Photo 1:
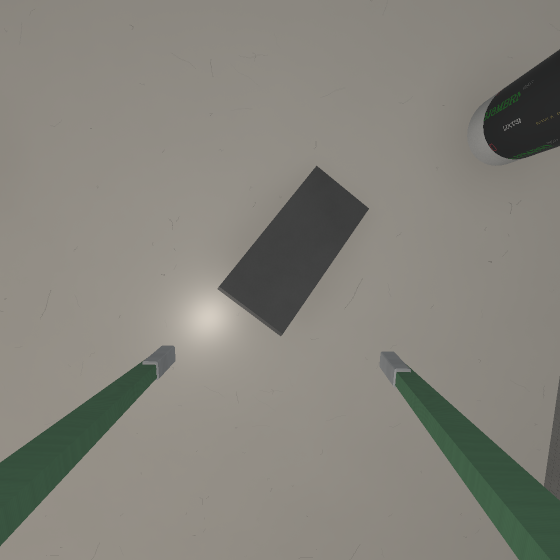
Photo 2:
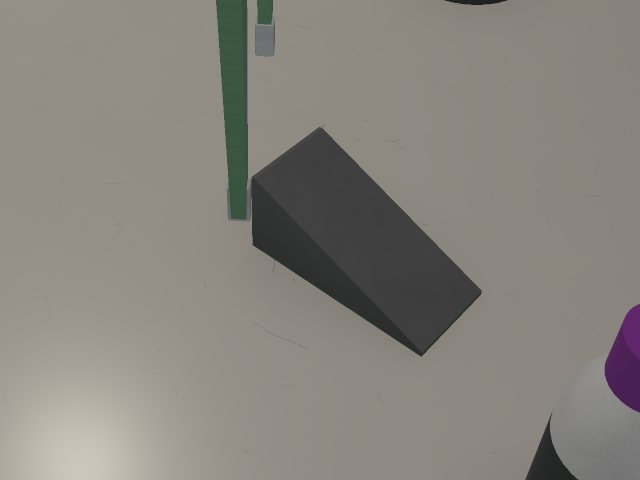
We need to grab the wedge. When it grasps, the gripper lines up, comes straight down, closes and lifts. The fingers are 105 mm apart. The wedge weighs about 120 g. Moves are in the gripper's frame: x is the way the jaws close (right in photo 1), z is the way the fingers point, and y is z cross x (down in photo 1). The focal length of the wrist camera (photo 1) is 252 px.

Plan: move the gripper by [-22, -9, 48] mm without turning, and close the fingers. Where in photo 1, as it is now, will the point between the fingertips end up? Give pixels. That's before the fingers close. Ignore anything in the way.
[248, 311]

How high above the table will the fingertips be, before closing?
27 mm

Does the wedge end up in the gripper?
No.
